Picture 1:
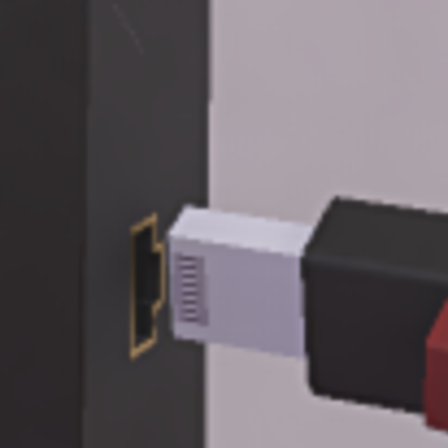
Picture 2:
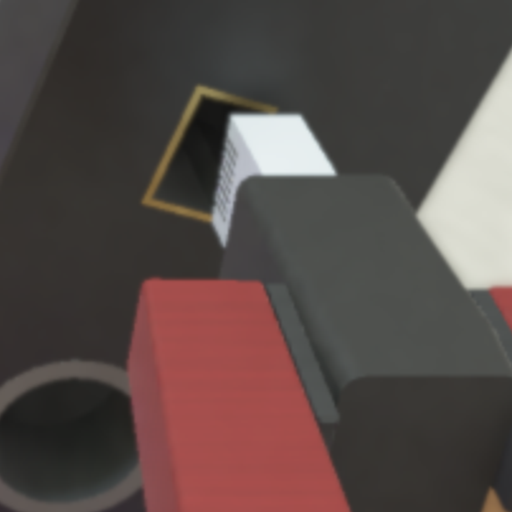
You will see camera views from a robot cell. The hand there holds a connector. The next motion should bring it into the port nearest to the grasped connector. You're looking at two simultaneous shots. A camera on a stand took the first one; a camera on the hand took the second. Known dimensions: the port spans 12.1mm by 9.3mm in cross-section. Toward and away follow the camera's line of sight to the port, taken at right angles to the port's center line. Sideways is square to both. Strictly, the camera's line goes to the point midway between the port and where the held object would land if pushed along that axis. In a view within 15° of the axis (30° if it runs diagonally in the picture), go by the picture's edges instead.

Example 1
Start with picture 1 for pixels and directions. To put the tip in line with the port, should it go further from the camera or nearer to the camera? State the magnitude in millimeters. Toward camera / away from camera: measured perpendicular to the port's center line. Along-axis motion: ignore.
Nearer, 3.2 mm

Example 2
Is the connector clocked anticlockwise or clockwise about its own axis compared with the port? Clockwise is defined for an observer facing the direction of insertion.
Anticlockwise

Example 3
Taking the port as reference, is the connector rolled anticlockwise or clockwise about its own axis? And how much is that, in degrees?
Anticlockwise, 16°
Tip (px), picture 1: (178, 270)
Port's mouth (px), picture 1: (142, 285)
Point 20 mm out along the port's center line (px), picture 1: (333, 316)
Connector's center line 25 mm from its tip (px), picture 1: (418, 310)
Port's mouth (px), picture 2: (208, 156)
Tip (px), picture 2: (254, 168)
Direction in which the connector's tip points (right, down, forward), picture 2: [-0.04, -0.53, 0.85]
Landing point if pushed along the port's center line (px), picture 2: (247, 155)
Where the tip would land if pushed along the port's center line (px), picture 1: (153, 267)
